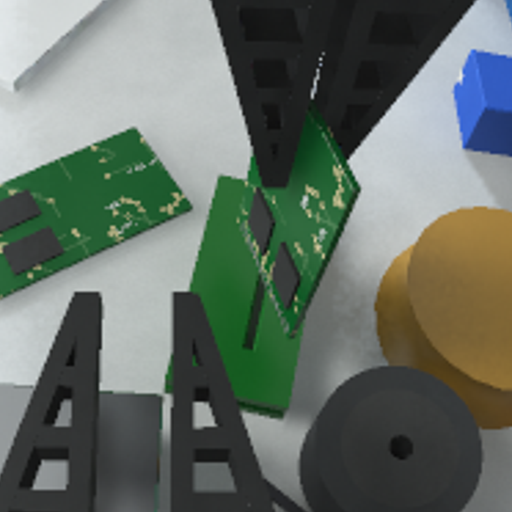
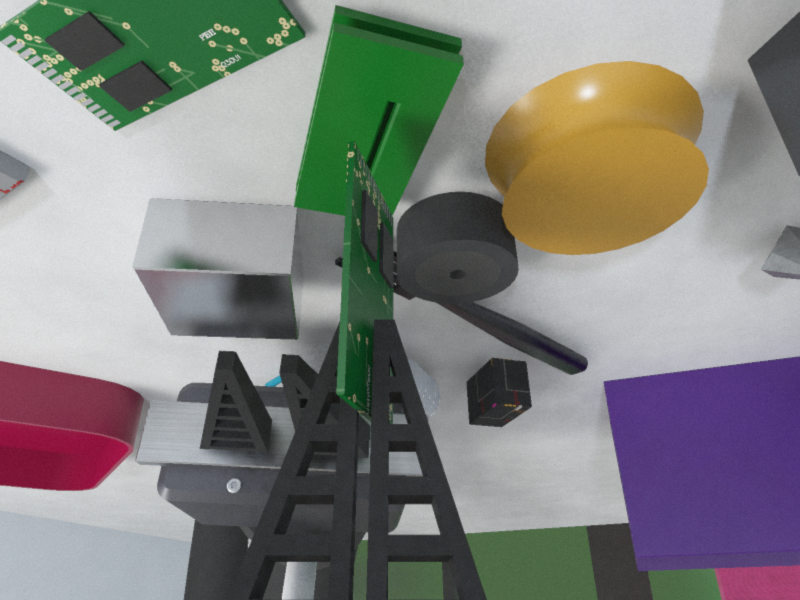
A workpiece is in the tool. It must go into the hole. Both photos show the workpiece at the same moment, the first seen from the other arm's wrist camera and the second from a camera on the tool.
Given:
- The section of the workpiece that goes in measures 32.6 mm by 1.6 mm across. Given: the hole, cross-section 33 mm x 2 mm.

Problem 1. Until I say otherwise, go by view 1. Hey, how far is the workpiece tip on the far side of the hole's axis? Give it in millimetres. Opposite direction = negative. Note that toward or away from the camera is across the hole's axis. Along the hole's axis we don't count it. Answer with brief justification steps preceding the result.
View 1: leading end at [265, 278], hole at [261, 288]
View 2: leading end at [373, 183], hole at [375, 151]
Let g be the gap along the axis, d the offset away from view 1's camera, and s the offset to the right in view 1
s ≈ 0.1 mm
In view 1 it looks 2.5 mm out along the axis: 0.5 g + 0.86 d = 2.5
In view 2 it looks 7.9 mm out along the axis: 0.73 g - 0.65 d + 0.21 s = 7.9
Solving: g = 8.8 mm, d = -2.2 mm
Answer: -2.2
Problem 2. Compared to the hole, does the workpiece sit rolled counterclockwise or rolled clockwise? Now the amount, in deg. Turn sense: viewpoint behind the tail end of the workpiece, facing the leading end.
counterclockwise, 32 degrees
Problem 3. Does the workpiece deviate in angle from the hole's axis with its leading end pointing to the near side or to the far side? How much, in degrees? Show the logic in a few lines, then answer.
If it were straight, the workpiece would be seen about 31° from end-on
It's seen about 28° from end-on
Its tail end leans 31 - 28 = 3° to the near side, so its leading end points to the far side
Answer: far side, 3 degrees
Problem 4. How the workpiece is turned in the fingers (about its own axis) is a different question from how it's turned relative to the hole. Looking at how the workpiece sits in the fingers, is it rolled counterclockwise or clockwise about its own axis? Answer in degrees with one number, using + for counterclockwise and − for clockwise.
+16
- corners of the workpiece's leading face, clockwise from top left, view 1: [237, 222], [243, 220], [294, 338], [288, 340]
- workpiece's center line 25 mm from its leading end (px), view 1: [282, 223]
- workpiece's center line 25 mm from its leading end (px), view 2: [371, 267]
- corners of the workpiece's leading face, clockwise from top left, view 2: [348, 141], [354, 140], [393, 217], [388, 218]
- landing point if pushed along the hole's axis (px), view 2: [373, 157]
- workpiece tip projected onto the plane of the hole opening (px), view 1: [260, 296]
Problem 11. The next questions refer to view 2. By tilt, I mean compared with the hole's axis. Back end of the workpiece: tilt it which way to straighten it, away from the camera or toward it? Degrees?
Toward the camera, 3°
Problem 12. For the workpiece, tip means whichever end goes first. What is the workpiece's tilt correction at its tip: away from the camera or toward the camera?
The tip needs 3° away from the camera.
